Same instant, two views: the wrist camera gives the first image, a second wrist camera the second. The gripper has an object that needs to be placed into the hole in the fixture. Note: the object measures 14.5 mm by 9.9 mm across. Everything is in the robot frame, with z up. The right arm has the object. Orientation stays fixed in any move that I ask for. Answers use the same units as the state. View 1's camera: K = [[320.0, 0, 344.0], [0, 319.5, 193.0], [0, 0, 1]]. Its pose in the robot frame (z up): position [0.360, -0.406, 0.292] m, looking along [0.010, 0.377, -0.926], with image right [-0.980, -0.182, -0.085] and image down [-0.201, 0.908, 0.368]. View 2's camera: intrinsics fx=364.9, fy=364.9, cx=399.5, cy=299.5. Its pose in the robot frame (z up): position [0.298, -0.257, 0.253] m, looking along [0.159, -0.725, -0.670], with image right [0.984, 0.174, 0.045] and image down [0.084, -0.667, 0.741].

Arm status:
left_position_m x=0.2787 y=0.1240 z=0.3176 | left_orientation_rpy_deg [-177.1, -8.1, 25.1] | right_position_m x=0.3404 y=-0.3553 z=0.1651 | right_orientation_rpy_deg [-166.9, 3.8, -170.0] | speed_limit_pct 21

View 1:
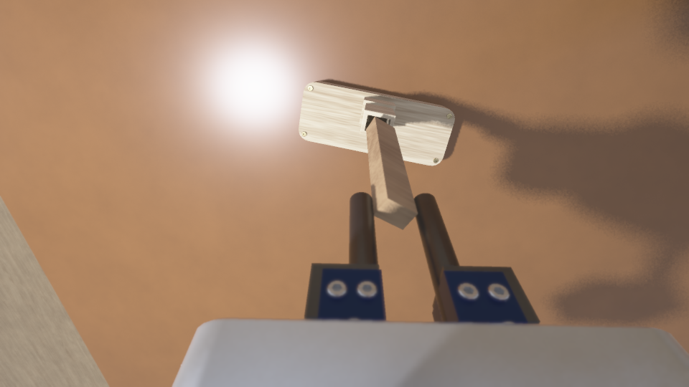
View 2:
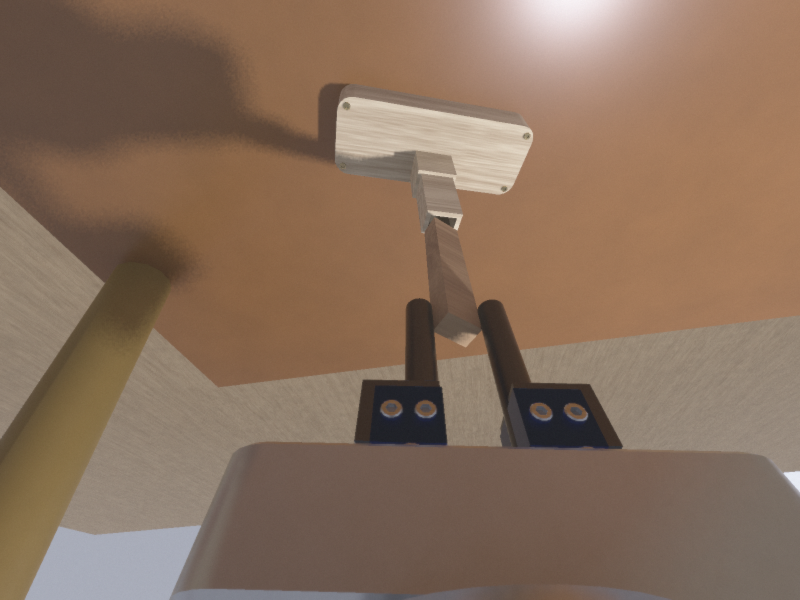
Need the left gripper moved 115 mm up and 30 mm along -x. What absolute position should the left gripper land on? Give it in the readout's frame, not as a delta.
x=0.2487 y=0.1240 z=0.4326
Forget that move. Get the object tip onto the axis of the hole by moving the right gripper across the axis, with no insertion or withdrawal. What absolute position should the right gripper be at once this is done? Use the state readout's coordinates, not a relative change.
x=0.3422 y=-0.3560 z=0.1651
